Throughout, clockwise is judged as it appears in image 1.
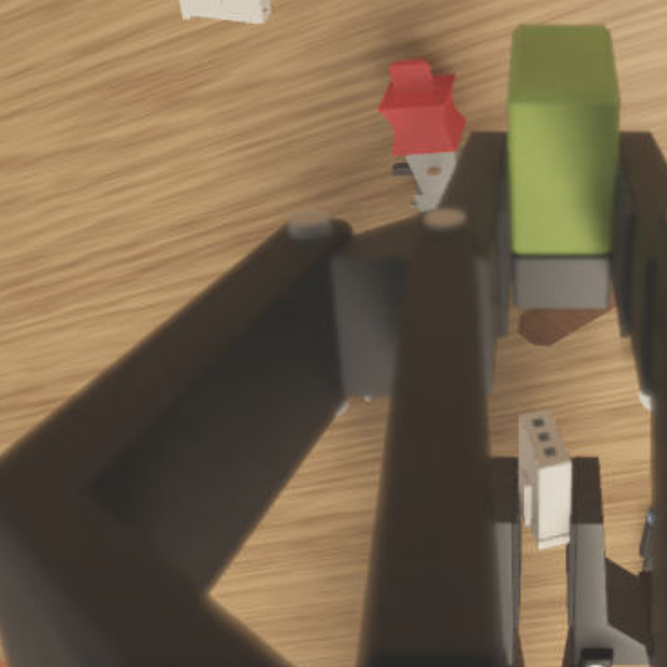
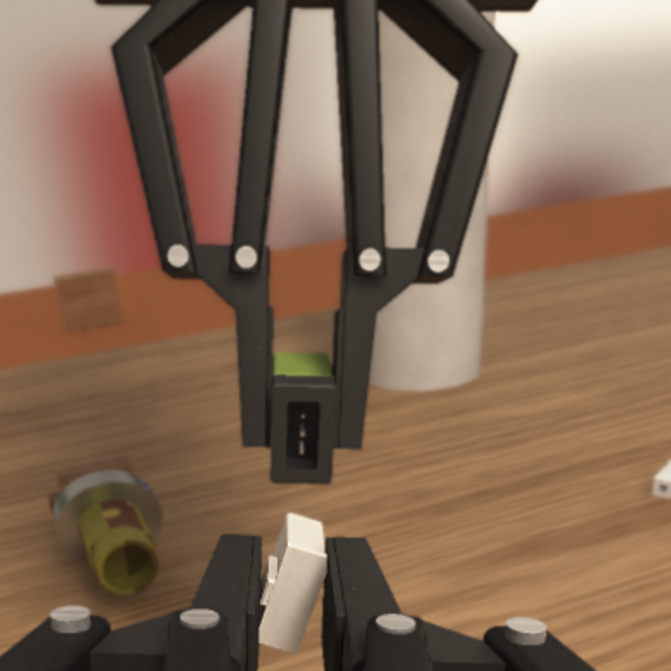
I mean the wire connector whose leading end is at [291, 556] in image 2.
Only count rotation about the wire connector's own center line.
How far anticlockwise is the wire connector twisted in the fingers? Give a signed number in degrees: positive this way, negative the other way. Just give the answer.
17
